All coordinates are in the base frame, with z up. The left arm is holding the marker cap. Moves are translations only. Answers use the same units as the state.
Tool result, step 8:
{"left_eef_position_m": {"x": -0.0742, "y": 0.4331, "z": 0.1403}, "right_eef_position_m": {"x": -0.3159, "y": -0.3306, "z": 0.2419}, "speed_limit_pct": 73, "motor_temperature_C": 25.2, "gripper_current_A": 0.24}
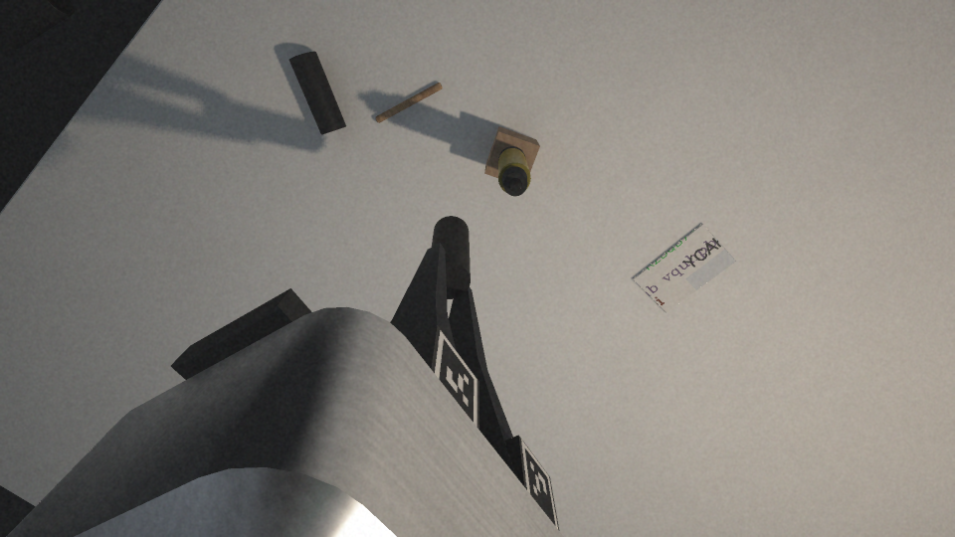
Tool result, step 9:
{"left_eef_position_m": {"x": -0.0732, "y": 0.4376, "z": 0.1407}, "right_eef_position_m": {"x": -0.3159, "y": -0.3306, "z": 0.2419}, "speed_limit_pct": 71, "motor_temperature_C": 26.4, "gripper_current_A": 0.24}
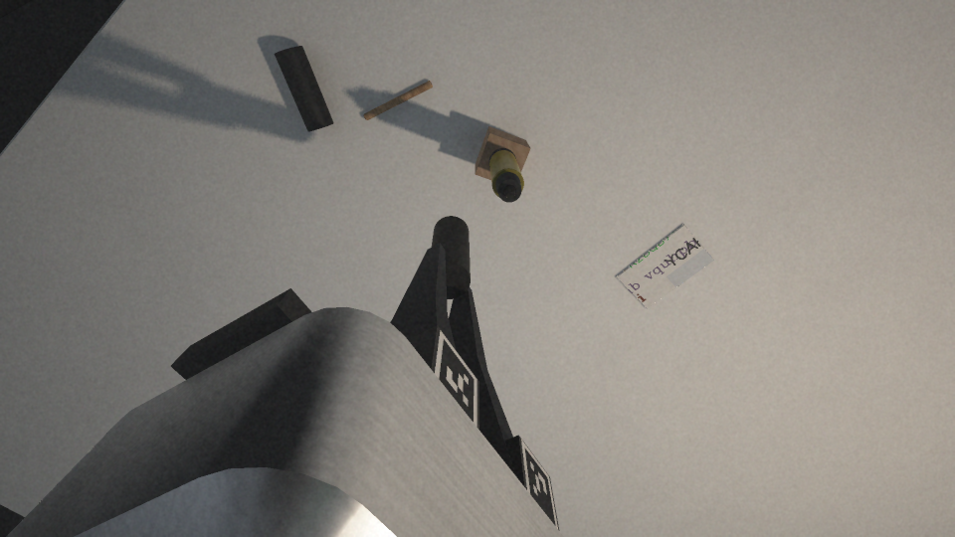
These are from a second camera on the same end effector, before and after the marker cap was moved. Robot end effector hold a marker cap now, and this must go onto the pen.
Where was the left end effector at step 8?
{"x": -0.0742, "y": 0.4331, "z": 0.1403}
